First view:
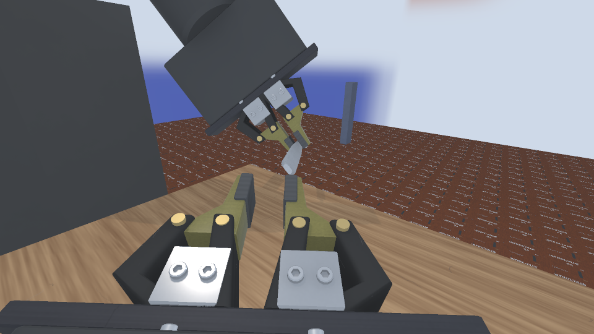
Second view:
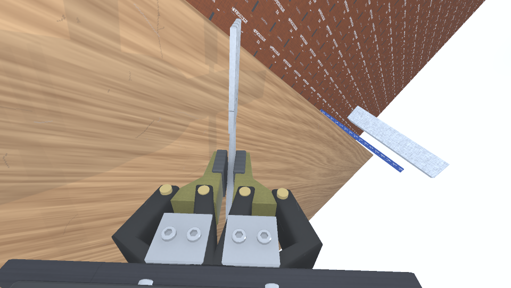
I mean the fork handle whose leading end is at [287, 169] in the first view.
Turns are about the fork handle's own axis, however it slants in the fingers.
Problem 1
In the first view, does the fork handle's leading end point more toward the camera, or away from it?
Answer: toward
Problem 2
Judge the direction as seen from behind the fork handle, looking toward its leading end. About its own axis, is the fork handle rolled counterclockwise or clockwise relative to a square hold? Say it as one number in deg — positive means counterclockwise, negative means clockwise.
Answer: -0.8
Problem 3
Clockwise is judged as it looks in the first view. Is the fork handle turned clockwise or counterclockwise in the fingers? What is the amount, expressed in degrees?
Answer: 0.8 degrees counterclockwise
